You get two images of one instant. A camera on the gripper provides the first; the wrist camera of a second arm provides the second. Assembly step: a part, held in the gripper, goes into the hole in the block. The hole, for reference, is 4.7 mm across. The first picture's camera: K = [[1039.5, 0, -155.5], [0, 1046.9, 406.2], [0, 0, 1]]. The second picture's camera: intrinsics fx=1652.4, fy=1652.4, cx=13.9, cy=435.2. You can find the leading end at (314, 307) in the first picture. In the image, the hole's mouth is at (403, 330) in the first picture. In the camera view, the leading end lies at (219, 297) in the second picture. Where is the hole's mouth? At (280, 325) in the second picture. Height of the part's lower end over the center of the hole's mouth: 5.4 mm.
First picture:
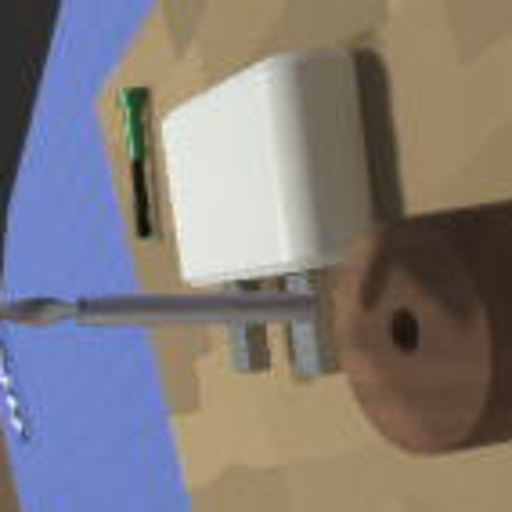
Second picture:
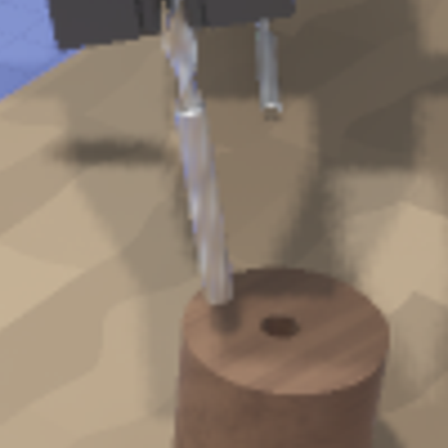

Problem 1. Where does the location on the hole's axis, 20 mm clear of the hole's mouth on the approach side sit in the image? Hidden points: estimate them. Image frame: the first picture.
(225, 361)

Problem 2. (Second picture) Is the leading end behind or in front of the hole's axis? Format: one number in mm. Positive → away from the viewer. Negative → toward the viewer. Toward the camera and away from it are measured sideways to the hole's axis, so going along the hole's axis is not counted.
-2.7

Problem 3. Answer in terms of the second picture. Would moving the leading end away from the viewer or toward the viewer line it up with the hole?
away

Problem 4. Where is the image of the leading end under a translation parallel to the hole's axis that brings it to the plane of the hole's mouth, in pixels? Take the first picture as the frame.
(358, 299)

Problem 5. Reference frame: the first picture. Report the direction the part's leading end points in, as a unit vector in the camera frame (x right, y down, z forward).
[1.00, -0.01, -0.04]

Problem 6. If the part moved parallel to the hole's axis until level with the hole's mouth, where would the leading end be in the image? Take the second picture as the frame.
(216, 332)

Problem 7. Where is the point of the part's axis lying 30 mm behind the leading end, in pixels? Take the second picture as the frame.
(185, 76)

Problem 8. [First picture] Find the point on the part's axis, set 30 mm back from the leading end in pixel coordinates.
(47, 312)

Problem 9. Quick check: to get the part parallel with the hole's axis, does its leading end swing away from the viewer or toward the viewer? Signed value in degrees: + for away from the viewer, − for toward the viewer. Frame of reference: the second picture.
0

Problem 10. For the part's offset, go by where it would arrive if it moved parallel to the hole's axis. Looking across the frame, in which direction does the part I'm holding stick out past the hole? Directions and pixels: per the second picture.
To the left.

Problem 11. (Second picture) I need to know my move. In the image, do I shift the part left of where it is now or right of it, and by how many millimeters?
Right of it, 7.7 mm

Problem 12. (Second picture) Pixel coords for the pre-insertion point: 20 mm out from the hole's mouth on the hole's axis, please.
(297, 188)

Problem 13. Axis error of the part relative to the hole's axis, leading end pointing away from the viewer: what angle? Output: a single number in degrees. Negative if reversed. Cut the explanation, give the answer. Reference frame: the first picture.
-7

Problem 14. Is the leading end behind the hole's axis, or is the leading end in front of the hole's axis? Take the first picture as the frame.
behind

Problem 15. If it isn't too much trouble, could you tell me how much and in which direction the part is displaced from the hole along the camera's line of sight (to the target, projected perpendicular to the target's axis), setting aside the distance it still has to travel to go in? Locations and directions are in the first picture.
7.0 mm away from the camera
